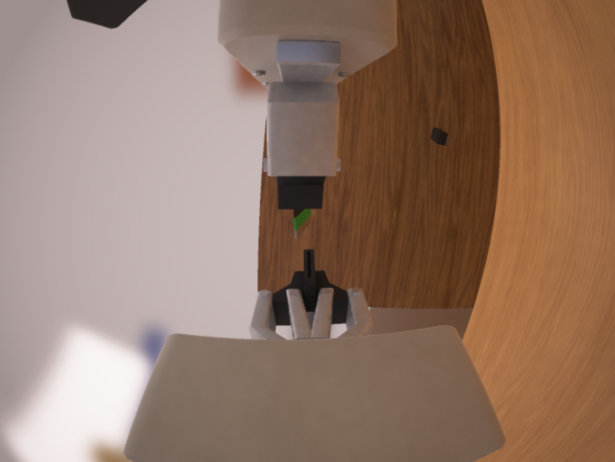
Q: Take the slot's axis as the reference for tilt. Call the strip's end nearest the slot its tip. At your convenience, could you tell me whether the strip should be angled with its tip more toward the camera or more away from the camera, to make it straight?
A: Away

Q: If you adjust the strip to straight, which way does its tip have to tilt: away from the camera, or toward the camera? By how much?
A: Away from the camera, 6 degrees

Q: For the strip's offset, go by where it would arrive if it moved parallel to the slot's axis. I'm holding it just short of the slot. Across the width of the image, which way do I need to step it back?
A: To the right.

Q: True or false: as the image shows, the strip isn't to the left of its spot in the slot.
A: False

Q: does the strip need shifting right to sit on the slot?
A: yes

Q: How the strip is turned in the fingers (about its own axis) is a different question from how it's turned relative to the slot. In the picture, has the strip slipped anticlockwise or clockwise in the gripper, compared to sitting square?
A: clockwise

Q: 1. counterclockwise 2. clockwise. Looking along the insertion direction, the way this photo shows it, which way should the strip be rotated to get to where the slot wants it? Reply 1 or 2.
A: 1

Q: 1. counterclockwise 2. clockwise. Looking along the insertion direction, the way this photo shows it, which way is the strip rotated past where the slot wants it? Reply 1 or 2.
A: 2
